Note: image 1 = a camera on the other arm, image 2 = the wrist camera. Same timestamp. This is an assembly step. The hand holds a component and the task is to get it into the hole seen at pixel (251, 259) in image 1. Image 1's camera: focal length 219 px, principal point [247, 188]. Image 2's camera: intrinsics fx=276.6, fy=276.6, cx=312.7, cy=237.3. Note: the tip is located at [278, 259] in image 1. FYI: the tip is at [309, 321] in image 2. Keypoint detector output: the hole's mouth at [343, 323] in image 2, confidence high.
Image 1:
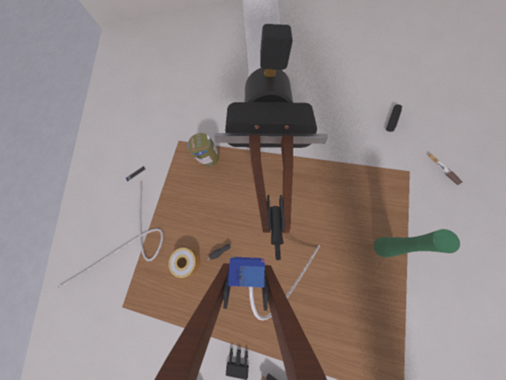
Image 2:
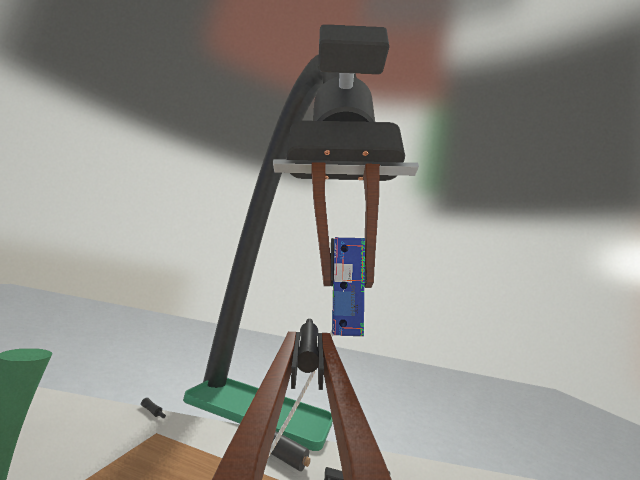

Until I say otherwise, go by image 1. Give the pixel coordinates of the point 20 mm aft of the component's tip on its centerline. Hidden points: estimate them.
[276, 236]
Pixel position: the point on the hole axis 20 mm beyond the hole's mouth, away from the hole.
[252, 235]
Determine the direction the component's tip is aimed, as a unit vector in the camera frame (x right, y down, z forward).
[-0.01, 0.84, -0.54]
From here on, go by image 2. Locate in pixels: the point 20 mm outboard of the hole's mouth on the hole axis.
[345, 329]
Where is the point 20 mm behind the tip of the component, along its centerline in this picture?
[308, 335]
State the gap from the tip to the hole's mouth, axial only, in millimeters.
1
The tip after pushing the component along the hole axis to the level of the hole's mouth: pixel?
[309, 321]
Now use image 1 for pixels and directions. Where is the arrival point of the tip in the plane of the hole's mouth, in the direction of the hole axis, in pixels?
[278, 260]
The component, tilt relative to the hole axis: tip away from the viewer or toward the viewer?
Toward
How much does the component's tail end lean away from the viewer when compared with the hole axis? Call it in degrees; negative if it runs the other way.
14
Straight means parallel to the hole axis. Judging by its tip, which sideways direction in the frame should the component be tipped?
Left
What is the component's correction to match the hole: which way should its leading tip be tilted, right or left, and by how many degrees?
Left, 3 degrees
